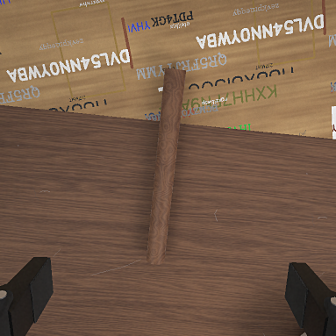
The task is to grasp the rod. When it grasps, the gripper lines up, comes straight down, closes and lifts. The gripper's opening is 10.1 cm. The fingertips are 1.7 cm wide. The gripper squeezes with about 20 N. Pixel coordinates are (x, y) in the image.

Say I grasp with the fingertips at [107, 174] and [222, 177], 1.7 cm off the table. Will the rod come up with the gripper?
No
